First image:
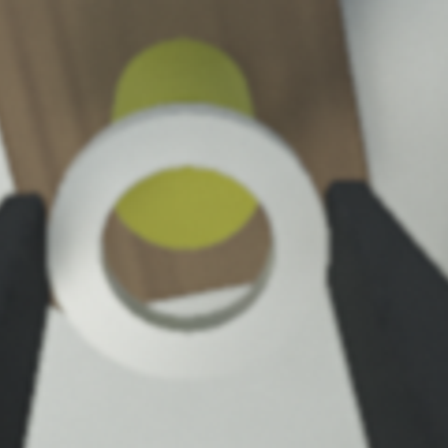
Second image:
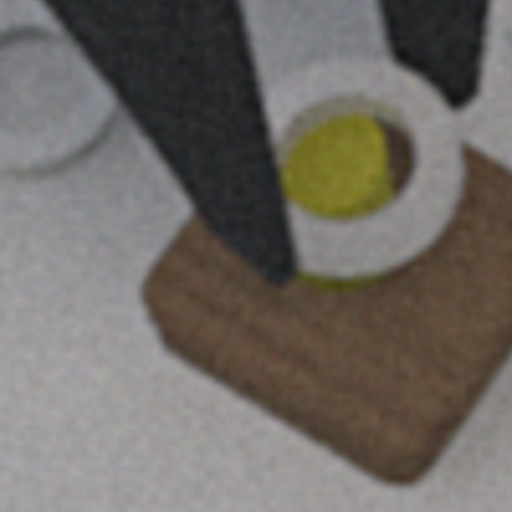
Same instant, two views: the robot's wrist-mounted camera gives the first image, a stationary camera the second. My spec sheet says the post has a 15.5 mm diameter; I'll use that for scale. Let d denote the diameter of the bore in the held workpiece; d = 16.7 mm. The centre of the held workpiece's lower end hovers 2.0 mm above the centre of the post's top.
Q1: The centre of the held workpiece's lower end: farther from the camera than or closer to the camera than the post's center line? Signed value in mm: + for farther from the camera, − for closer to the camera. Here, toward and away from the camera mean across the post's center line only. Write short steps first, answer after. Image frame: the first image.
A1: The first image: leading end at (186, 234), post at (185, 175)
The second image: leading end at (351, 175), post at (320, 154)
Let g be the gap along the axis, d the offset away from the first image's camera, and s the offset to the right in the first image
s ≈ -0.1 mm
In the first image it looks 5.8 mm out along the axis: 0.34 g + 0.94 d = 5.8
In the second image it looks -3.2 mm out along the axis: 0.44 g - 0.74 d + 0.5 s = -3.2
Solving: g = 2.0 mm, d = 5.4 mm
Final answer: +5.4
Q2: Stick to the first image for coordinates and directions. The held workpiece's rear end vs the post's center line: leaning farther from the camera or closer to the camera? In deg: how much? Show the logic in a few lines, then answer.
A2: If it were straight, the held workpiece would be seen about 22° from end-on
It's seen about 19° from end-on
Its rear end leans 22 - 19 = 3° closer to the camera, so its leading end points farther from the camera
Final answer: 3° closer
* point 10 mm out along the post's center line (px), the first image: (186, 212)
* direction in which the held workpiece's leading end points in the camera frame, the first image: [-0.01, -0.25, 0.97]
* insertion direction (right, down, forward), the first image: [-0.01, -0.32, 0.95]
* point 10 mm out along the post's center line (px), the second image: (311, 117)
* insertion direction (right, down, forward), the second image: [0.01, 0.35, 0.94]
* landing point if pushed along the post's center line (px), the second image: (353, 182)
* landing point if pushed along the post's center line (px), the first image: (186, 227)
